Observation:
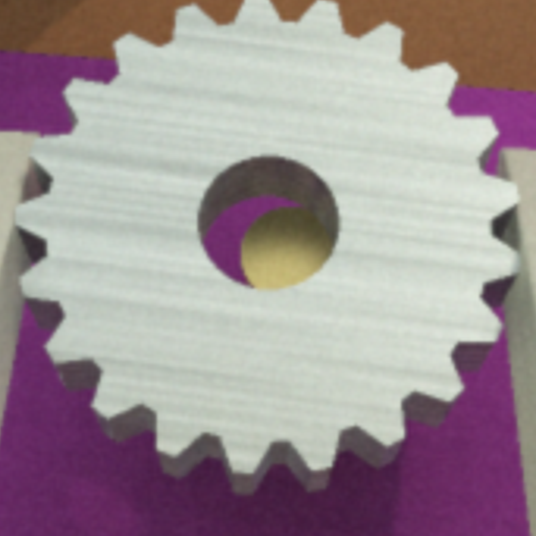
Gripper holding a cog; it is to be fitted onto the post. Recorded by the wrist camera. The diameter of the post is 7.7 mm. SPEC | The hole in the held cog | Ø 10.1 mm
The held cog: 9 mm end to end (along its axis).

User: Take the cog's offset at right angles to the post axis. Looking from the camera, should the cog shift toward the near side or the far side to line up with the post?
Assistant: Far side
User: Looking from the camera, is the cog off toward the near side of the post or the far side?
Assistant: Near side
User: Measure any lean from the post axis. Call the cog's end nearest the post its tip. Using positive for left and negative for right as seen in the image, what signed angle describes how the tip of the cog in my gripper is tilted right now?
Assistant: 2.7°
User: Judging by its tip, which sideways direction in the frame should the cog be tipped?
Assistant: Right
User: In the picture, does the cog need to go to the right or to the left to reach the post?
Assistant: It needs to go to the right.
